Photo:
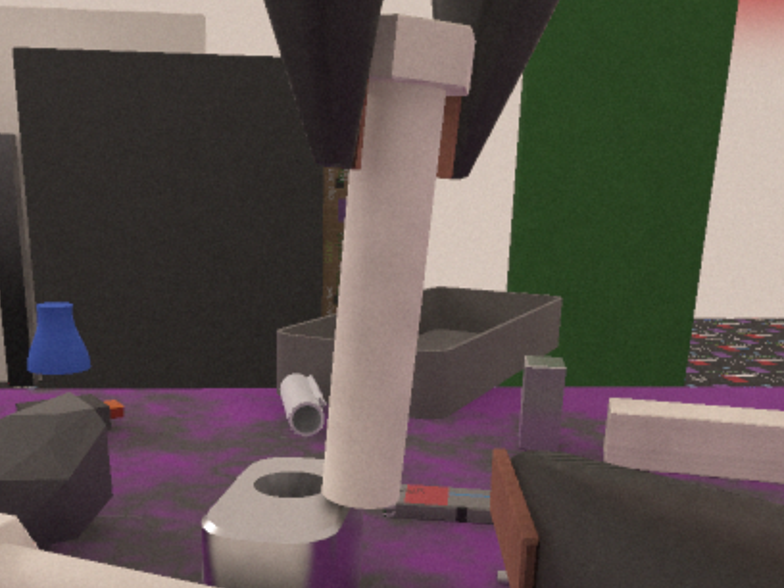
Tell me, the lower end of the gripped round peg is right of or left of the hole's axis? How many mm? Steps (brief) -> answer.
Tip at (360, 494), hole at (291, 484)
Gap along the axis ≈ 0.8 mm
Pushed straight in, it lands at (360, 497)
Its miss has a component of 68.8 px right
Scale that way ≈ 3.95 px/mm
Offset = 68.8 / 3.95 = 17.4 mm
So: right, 17.4 mm

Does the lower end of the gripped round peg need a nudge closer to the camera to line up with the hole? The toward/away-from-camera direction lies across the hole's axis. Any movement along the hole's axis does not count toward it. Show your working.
Tip at (360, 494), hole at (291, 484)
Gap along the axis ≈ 0.8 mm
Pushed straight in, it lands at (360, 497)
Its miss has a component of 12.2 px closer to the camera
Scale that way ≈ 1.41 px/mm
Offset = 12.2 / 1.41 = 8.7 mm
So: no

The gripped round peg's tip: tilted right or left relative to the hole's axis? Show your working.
Tip at (360, 494)
50 mm back along its center line: (380, 292)
If it were straight, that would be at (365, 291)
The difference has a component of 15.2 px right
At about 4.33 px/mm, that's 15.2 / 4.33 = 3.5 mm
Its top leans asin(3.5 / 50) = 4° that way, so its tip points left
So: left

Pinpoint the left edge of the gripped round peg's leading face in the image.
(321, 491)

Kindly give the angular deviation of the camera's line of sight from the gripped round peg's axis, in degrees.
69 deg

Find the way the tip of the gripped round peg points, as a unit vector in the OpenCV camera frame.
[-0.09, 0.95, 0.30]

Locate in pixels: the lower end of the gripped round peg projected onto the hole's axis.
(291, 481)
